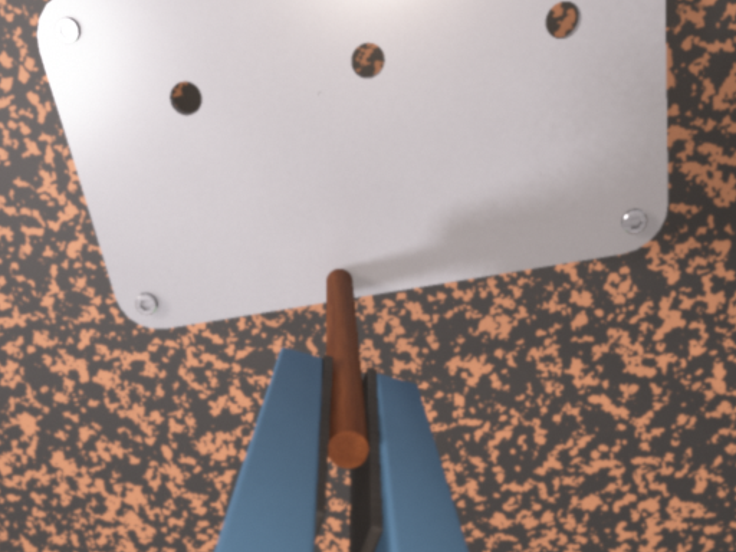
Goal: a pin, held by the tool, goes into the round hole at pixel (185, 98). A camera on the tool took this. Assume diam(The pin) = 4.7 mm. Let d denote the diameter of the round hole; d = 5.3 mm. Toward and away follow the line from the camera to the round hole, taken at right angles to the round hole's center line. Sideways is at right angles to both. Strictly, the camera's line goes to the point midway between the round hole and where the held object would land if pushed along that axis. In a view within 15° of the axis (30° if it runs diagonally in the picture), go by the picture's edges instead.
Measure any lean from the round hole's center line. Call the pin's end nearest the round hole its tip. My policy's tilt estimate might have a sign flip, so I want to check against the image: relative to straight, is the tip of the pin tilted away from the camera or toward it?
The tip is tilted away from the camera.
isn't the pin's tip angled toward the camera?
no
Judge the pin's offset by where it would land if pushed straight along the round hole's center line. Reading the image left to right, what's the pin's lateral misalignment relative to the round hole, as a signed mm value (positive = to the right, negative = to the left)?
+35.1 mm
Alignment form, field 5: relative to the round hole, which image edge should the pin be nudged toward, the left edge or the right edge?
Left edge
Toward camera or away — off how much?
19.0 mm away from the camera.
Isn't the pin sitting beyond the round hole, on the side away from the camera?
Yes
